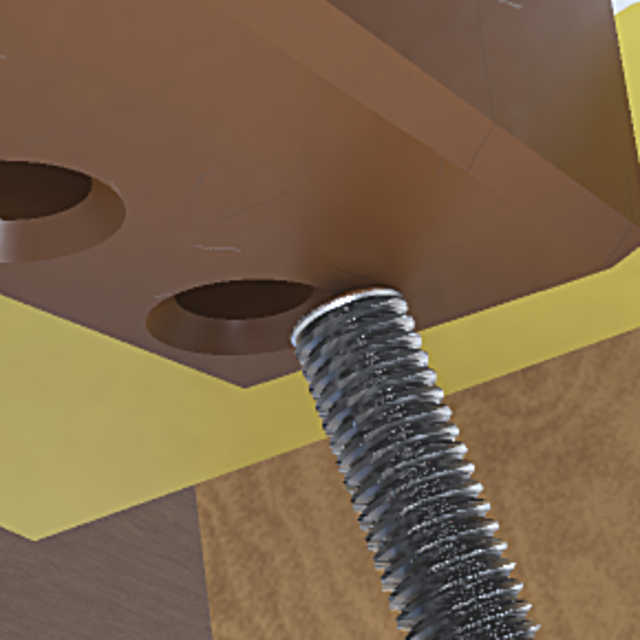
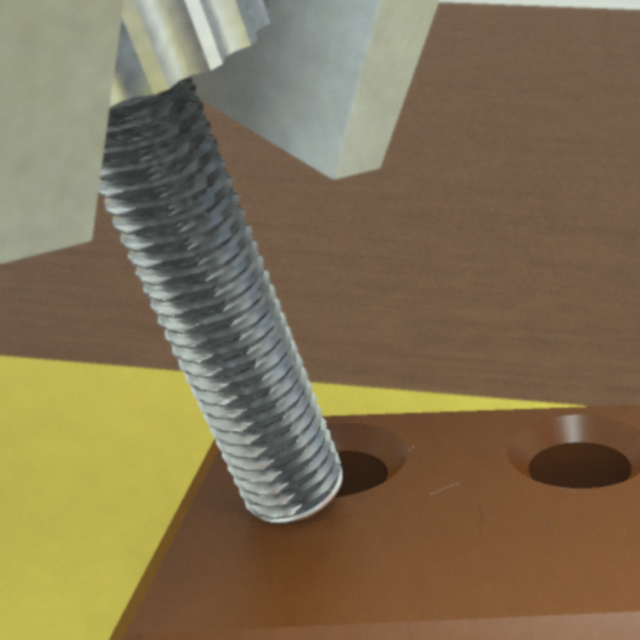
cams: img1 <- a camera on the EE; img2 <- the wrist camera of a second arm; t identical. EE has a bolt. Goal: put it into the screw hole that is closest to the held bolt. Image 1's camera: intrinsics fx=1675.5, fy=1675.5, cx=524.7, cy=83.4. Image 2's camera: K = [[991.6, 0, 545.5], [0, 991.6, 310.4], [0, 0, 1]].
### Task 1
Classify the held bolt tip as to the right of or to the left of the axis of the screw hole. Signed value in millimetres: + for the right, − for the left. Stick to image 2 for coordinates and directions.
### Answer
-3.2
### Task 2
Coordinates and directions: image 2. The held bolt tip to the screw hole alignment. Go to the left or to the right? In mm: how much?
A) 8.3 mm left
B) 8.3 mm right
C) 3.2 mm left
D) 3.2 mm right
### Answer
D
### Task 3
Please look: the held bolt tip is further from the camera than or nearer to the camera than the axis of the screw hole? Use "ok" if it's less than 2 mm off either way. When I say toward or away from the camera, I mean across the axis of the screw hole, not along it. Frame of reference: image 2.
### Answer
nearer
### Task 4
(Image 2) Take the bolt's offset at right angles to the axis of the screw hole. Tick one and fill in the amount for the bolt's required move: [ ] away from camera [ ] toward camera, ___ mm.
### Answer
Away from camera, 6.0 mm
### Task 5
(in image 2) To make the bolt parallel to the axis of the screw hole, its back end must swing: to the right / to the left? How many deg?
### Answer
12 degrees right
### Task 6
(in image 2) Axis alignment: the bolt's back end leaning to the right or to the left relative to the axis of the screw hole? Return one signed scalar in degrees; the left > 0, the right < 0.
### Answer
12
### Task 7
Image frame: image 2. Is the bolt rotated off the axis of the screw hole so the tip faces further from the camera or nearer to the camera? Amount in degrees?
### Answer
11 degrees further
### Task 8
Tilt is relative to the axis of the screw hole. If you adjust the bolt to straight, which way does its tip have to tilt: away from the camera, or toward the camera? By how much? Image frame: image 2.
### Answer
Toward the camera, 11 degrees
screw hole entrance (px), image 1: [245, 319]
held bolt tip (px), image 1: [346, 314]
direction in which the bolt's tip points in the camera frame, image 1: [-0.39, -0.81, 0.44]
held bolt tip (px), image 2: [296, 488]
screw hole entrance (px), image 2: [333, 458]
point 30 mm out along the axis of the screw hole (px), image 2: [296, 109]
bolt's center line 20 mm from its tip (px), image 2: [208, 283]
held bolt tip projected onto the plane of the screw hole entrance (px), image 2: [297, 501]
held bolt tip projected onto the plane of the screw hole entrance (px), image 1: [344, 298]
